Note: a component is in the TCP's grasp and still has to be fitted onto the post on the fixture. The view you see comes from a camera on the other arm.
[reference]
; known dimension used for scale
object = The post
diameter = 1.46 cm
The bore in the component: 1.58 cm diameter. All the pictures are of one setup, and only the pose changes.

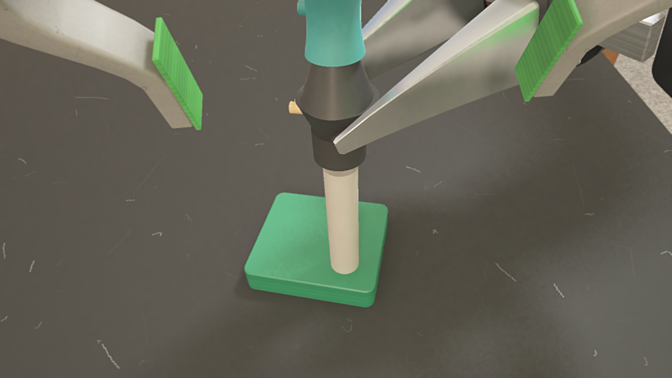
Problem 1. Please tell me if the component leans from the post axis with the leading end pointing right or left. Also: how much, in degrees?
0°
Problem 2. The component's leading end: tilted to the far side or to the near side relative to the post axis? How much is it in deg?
0°
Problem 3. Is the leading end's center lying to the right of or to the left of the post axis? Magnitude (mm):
0.0 mm
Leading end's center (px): [339, 154]
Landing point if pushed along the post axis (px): [340, 165]

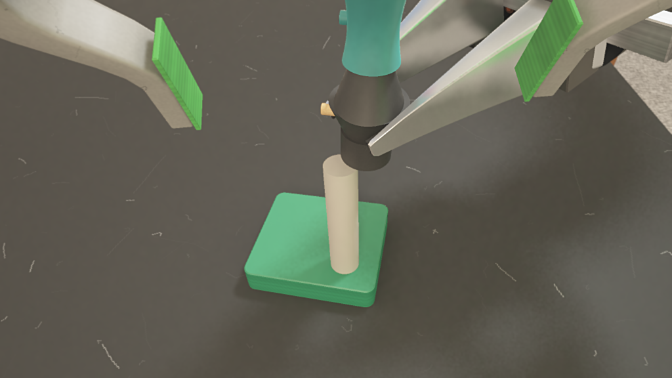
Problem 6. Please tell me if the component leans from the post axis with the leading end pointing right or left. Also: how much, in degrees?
Left, 2°
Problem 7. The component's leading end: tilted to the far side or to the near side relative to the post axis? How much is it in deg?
Far side, 4°
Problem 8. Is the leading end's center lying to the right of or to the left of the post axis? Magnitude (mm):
Right, 10.7 mm
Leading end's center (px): [365, 154]
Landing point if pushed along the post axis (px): [365, 156]

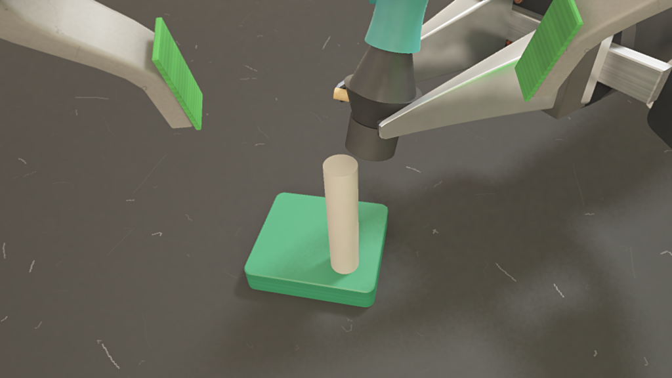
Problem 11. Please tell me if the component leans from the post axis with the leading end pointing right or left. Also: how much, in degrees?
Left, 11°
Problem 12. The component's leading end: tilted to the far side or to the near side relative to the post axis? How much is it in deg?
Near side, 9°
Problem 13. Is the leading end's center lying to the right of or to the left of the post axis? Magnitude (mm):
Right, 12.4 mm
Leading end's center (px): [369, 148]
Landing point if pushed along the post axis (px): [369, 153]
